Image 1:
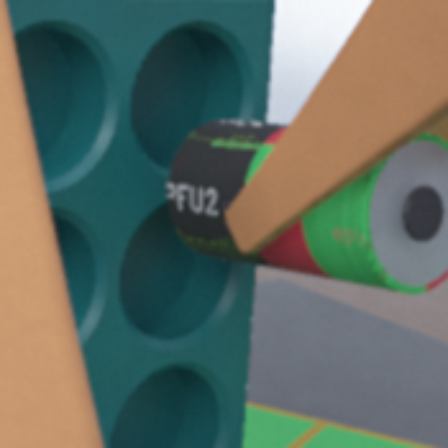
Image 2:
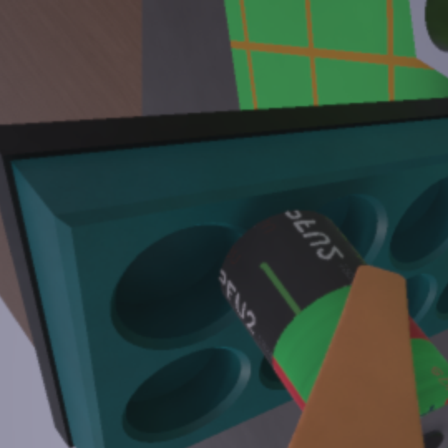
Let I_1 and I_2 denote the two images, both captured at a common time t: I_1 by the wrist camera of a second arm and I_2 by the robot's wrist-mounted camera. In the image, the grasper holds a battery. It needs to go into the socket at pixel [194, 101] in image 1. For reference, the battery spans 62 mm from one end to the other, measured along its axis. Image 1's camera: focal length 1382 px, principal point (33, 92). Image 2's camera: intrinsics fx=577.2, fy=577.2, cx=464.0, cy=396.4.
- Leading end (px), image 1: (220, 188)
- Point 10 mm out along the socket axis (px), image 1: (221, 107)
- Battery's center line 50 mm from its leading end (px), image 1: (379, 208)
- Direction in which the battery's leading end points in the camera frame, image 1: [-0.56, -0.03, 0.83]
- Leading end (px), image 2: (283, 264)
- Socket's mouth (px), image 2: (195, 290)
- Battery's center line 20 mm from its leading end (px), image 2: (323, 318)
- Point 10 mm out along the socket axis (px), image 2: (218, 318)
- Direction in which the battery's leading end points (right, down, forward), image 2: [-0.59, -0.73, 0.33]
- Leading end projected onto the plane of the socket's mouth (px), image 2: (272, 252)
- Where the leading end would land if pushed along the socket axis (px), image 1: (207, 184)
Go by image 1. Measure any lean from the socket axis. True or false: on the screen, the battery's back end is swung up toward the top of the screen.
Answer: True
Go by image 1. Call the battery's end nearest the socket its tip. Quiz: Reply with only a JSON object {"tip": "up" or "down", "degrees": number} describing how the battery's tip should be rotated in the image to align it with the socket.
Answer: {"tip": "up", "degrees": 6}
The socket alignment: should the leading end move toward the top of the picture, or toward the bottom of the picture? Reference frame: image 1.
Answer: Up
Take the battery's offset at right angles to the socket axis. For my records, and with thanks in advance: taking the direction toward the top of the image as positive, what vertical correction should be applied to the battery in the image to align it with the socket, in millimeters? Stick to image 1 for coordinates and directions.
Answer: +18.6 mm
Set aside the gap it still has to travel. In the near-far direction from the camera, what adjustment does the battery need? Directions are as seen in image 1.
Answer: Move it nearer the camera.
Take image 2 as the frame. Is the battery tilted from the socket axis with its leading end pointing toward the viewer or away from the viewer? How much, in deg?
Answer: Away, 4°
